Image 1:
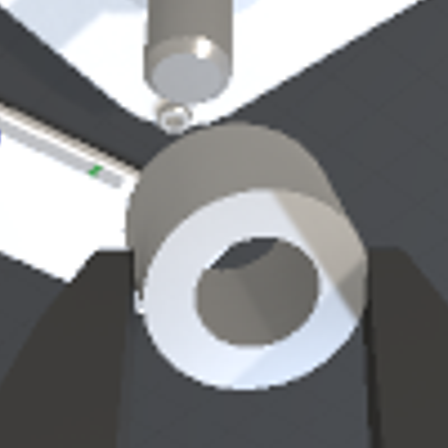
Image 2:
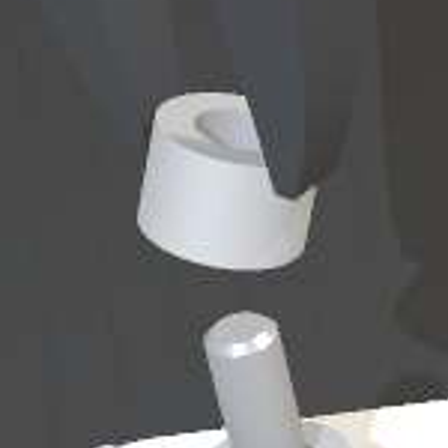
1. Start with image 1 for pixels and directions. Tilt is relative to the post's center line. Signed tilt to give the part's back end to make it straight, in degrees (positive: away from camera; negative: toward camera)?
+19°
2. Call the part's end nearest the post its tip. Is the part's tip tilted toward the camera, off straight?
No.
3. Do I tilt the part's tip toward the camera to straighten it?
Yes.
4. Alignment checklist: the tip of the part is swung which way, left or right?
left
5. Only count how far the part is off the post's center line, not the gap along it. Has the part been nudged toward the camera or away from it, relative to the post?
Away from it
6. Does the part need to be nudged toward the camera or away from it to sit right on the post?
Toward it
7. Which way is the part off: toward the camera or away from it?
Away from the camera, 2.7 mm.
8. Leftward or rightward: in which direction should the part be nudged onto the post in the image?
Leftward
